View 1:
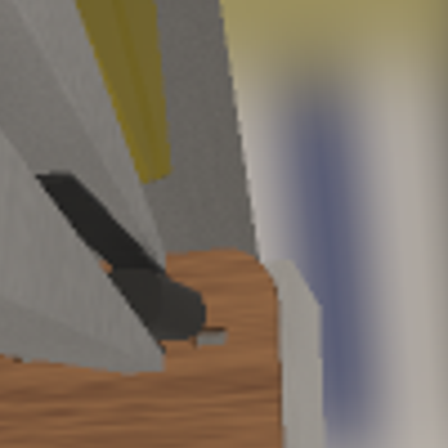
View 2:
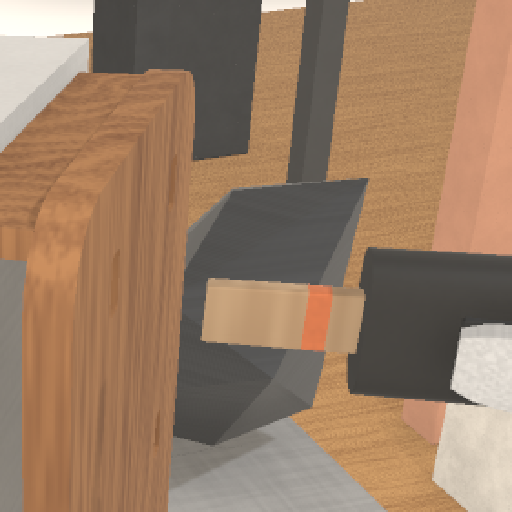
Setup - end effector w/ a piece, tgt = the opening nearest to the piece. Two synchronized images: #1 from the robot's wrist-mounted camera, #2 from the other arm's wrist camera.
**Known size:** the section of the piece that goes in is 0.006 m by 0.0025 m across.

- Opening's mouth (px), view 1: (208, 336)
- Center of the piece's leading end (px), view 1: (188, 322)
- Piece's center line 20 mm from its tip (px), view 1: (153, 311)
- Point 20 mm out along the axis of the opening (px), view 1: (179, 310)
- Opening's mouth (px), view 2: (115, 283)
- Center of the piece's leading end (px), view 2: (204, 309)
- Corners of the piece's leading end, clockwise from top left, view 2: (207, 276), (207, 286), (201, 342), (202, 332)
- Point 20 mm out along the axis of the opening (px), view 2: (328, 306)
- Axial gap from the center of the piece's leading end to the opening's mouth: 9 mm
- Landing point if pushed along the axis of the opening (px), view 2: (113, 299)
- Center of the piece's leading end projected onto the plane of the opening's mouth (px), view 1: (200, 334)

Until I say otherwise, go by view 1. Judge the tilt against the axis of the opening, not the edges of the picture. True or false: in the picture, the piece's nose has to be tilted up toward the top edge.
False

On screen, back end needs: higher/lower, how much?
Higher, 8°

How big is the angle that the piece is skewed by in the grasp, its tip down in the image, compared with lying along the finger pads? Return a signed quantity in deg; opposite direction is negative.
-10

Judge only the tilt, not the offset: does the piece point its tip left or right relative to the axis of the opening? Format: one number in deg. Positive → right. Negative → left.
1

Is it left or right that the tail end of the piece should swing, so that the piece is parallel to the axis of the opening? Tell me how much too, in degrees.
1° right

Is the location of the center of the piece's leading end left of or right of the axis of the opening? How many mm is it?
1 mm left

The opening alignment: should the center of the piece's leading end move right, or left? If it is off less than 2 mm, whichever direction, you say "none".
none

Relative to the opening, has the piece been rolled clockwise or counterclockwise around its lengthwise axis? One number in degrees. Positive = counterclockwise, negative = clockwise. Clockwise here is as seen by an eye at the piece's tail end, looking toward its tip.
-2
